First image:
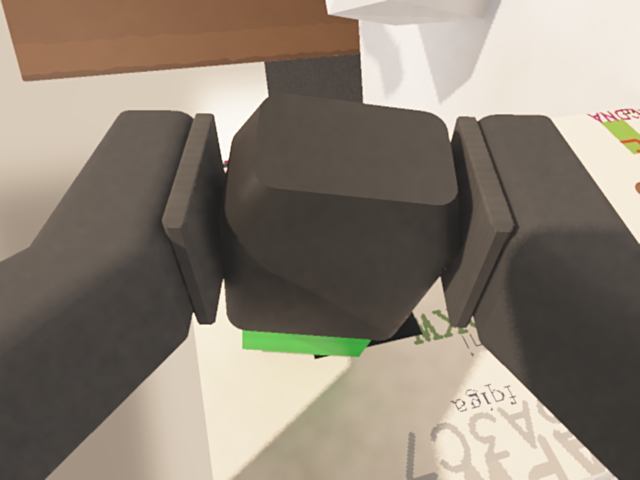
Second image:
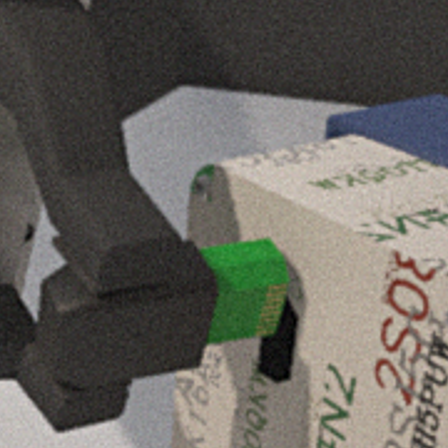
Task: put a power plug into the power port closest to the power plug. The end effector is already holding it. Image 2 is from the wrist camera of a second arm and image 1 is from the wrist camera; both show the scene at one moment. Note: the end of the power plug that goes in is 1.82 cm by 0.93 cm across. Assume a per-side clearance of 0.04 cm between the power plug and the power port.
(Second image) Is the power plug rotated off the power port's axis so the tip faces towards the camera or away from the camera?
Towards
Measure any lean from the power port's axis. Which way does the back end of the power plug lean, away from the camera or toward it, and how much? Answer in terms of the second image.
Away from the camera, 8.9 degrees.
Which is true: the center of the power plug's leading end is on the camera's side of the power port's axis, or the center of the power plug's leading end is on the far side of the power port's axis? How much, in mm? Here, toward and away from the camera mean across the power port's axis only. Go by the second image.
Camera's side, 5.5 mm
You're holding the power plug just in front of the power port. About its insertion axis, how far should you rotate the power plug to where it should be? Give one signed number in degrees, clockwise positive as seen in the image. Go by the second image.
-16.3°
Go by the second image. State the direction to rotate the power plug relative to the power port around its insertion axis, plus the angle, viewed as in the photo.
counterclockwise, 16.3°
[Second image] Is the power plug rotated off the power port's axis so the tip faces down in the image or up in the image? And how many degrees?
Down, 3.8°
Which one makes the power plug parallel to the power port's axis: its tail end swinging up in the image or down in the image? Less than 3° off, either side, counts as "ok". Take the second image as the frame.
Down
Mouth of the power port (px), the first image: (360, 320)
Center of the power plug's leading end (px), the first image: (302, 325)
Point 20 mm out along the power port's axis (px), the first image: (379, 247)
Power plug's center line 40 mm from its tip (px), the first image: (350, 167)
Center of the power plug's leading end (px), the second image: (271, 291)
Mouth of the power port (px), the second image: (277, 338)
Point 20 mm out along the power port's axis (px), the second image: (186, 361)
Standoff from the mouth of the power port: 2.7 mm
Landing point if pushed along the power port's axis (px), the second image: (283, 288)
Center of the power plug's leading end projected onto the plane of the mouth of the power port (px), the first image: (301, 333)
